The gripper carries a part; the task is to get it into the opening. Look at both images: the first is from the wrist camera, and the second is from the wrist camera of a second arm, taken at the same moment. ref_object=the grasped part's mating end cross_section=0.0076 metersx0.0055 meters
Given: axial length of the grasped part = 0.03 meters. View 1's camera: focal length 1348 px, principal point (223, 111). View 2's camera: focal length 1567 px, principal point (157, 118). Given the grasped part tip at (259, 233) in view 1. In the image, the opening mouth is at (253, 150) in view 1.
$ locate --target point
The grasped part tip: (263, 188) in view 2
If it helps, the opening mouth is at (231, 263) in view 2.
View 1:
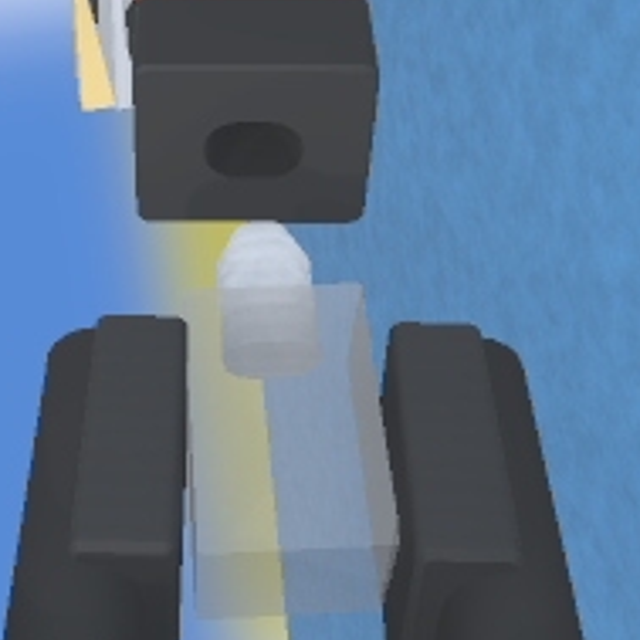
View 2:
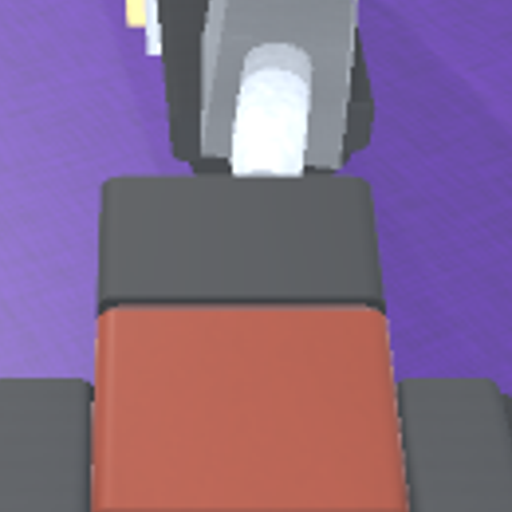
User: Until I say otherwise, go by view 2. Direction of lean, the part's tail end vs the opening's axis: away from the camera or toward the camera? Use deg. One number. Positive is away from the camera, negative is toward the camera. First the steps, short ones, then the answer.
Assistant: Tip at (263, 188)
20 mm back along its center line: (285, 12)
If it were straight, that would be at (252, 1)
The difference has a component of 10.7 px away from the camera
At about 8.59 px/mm, that's 10.7 / 8.59 = 1.2 mm
Its tail end leans asin(1.2 / 20) = 3° that way, so its tip points toward the camera
So: 3
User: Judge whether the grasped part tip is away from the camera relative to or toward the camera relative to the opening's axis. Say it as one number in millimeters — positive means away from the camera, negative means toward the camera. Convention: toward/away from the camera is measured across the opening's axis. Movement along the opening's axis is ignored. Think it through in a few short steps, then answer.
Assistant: View 2: tip at (263, 188), opening at (231, 263)
View 1: tip at (259, 233), opening at (253, 150)
Let g be the gap along the axis, d the offset away from view 2's camera, and s the offset to the right in view 2
s ≈ 2.6 mm
In view 2 it looks 5.5 mm out along the axis: 0.81 g - 0.59 d + 0.01 s = 5.5
In view 1 it looks 0.2 mm across the axis (right is positive): 0.99 d - 0.13 s = 0.2
Solving: g = 7.2 mm, d = 0.5 mm
So: 0.5
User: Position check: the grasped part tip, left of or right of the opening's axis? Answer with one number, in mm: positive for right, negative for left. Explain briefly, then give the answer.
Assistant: Tip at (263, 188), opening at (231, 263)
Gap along the axis ≈ 7.2 mm
Pushed straight in, it lands at (267, 266)
Its miss has a component of 36.2 px right
Scale that way ≈ 13.99 px/mm
Offset = 36.2 / 13.99 = 2.6 mm
So: 2.6
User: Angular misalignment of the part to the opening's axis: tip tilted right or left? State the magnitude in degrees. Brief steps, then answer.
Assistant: Tip at (263, 188)
20 mm back along its center line: (285, 12)
If it were straight, that would be at (252, 1)
The difference has a component of 32.9 px right
At about 12.02 px/mm, that's 32.9 / 12.02 = 2.7 mm
Its tail end leans asin(2.7 / 20) = 8° that way, so its tip points left
So: Left, 8°
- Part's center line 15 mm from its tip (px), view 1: (275, 394)
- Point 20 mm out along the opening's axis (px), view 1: (261, 332)
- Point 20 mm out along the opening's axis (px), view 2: (223, 61)
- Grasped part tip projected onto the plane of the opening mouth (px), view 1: (256, 173)
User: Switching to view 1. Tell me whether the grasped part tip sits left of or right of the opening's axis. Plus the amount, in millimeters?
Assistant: Right, 0.2 mm
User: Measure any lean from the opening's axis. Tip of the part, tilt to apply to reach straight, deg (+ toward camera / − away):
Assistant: -8°
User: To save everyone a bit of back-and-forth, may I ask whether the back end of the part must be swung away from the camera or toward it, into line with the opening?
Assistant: Toward
